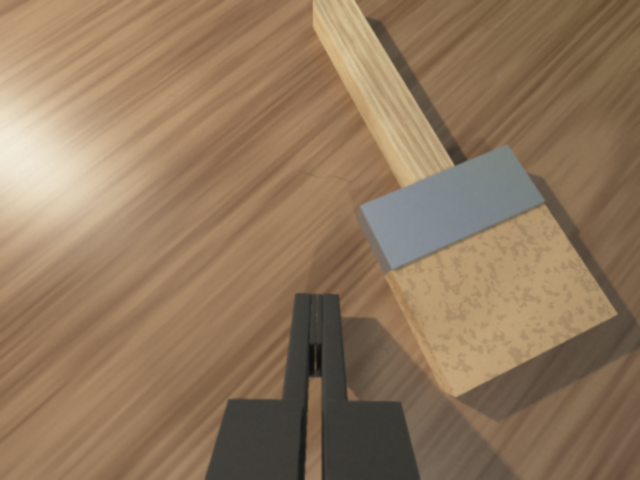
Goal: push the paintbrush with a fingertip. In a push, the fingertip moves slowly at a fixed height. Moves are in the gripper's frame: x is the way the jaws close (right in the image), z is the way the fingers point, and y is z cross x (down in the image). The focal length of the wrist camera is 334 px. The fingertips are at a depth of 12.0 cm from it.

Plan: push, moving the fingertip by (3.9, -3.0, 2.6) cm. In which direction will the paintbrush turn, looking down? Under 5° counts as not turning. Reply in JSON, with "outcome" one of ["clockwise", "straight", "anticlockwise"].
{"outcome": "straight"}

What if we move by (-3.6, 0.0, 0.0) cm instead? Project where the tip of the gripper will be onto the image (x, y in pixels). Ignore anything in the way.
(214, 307)
